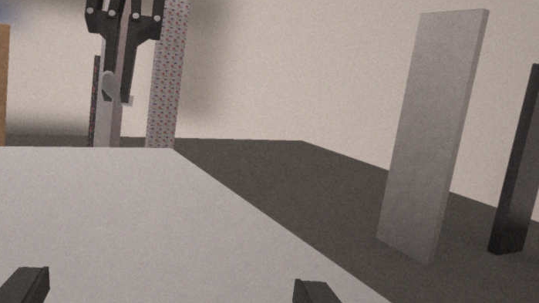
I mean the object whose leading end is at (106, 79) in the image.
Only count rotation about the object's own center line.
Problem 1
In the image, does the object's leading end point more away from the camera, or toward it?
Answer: Toward
